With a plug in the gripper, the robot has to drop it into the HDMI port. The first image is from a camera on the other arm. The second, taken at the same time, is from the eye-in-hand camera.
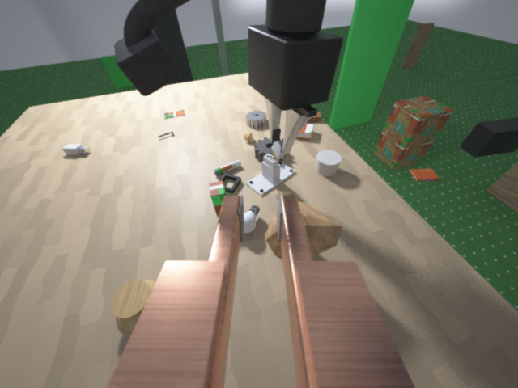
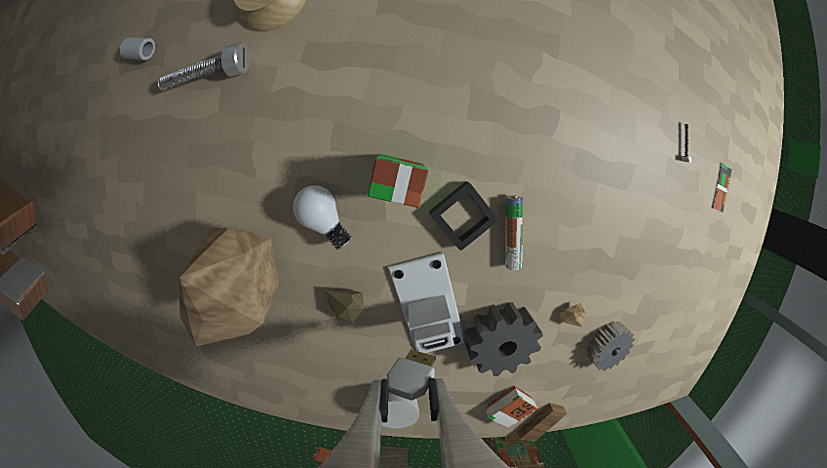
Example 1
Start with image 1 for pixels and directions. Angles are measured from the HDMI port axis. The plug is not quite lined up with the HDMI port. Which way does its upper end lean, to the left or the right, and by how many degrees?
To the right, 18°
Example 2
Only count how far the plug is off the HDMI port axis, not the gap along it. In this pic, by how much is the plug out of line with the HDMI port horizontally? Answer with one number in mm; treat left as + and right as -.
-5.2 mm
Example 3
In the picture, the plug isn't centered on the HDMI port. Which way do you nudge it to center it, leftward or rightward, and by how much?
Leftward, 5.2 mm
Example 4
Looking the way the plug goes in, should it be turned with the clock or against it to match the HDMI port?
Against it
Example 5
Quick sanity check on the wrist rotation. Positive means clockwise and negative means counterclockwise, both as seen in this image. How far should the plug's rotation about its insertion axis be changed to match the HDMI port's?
-15°
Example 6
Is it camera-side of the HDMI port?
Yes.
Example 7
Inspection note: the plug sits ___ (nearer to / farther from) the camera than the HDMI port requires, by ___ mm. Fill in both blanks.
Nearer to, 4.7 mm
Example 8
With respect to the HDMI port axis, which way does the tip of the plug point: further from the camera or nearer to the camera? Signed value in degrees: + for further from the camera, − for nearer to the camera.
21
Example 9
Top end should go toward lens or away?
away
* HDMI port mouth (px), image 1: (270, 157)
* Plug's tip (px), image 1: (274, 156)
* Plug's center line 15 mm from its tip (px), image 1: (278, 150)
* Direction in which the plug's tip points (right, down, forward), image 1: [-0.25, 0.34, 0.91]
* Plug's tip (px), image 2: (423, 355)
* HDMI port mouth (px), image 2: (434, 343)
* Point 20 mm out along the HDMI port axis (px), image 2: (438, 369)
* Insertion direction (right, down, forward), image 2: [-0.04, -0.28, 0.96]
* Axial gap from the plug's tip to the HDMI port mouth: 6.6 mm
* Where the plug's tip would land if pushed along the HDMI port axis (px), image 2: (422, 347)
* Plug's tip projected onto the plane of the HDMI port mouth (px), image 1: (274, 160)
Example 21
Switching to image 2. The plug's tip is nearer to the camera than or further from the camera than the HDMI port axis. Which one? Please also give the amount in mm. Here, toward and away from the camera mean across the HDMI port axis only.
1.4 mm further
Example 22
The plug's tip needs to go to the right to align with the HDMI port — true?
Yes
